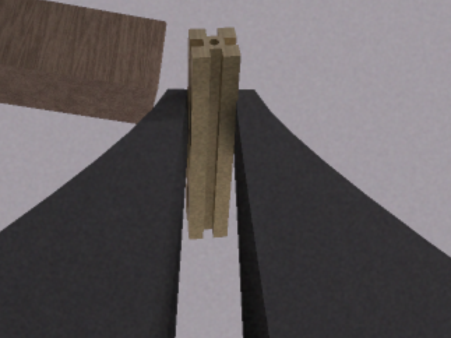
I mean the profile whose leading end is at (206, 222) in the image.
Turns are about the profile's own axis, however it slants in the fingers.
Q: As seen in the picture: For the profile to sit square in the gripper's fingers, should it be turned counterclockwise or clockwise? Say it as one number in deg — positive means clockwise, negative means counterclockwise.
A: 7
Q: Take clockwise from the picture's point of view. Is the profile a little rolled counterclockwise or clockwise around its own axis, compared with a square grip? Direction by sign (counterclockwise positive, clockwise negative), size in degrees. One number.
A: 7
